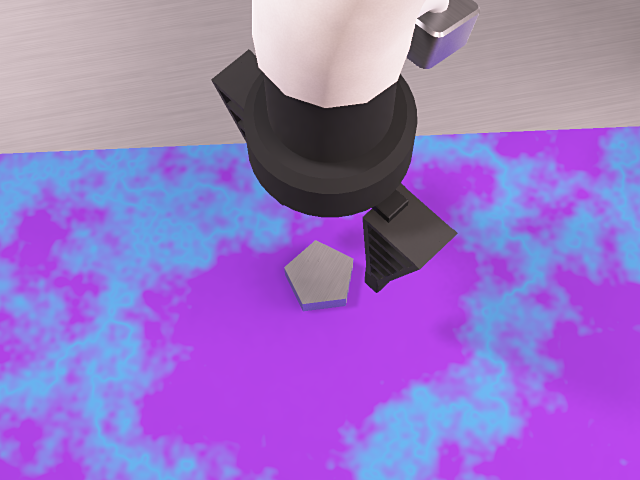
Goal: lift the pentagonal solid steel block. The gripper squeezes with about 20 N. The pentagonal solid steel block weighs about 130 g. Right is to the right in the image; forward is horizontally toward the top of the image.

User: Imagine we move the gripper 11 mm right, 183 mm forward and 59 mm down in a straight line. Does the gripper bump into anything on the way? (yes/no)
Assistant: no
